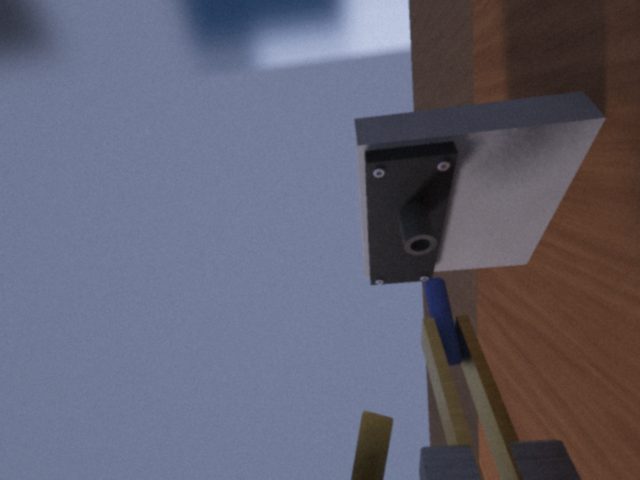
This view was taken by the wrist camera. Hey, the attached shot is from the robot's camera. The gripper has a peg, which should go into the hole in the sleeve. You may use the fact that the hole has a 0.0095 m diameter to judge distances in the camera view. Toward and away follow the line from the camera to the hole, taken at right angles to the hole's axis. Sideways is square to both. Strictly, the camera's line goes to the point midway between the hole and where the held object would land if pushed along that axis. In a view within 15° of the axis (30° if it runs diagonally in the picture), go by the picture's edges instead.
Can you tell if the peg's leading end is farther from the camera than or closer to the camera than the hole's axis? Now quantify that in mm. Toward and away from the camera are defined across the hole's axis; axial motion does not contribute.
2.0 mm closer
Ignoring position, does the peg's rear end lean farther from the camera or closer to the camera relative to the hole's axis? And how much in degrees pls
13.4 degrees farther
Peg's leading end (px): (433, 280)
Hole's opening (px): (420, 245)
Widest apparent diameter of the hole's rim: 21 px
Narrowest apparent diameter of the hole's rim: 12 px
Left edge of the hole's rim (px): (410, 247)
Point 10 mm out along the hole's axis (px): (424, 262)
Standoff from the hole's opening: 21.1 mm
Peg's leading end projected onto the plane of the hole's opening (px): (424, 241)
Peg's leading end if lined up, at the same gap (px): (429, 283)
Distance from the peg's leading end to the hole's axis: 2.9 mm
